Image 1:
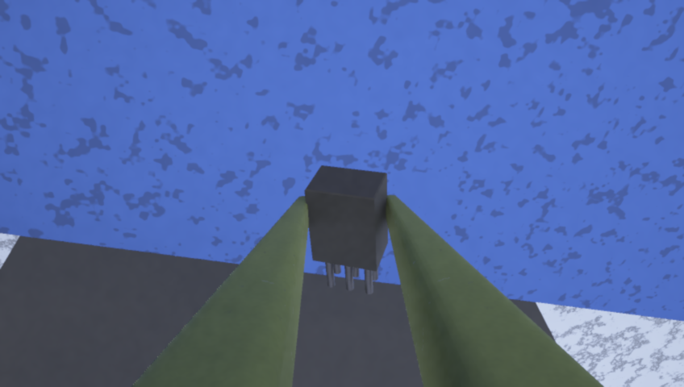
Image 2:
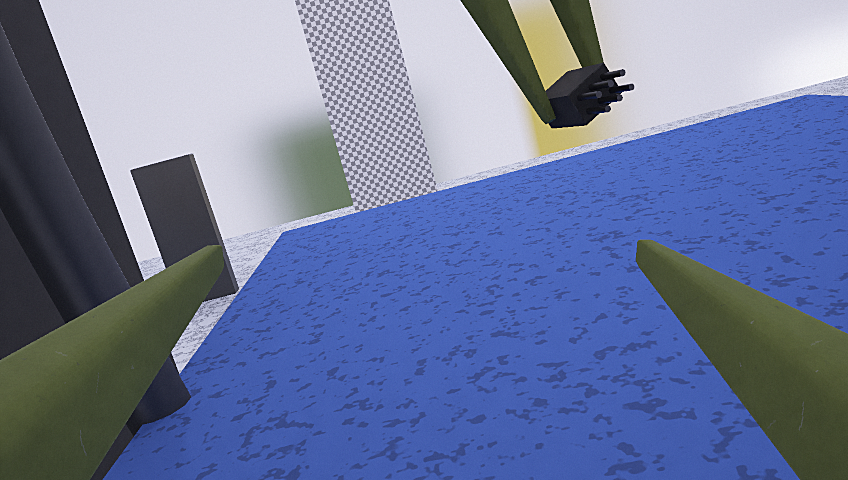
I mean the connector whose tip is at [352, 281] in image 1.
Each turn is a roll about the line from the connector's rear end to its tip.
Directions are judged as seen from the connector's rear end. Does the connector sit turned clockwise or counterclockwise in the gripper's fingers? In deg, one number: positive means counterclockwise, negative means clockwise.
-19
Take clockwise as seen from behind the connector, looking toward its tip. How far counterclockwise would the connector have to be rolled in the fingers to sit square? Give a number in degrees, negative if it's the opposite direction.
19
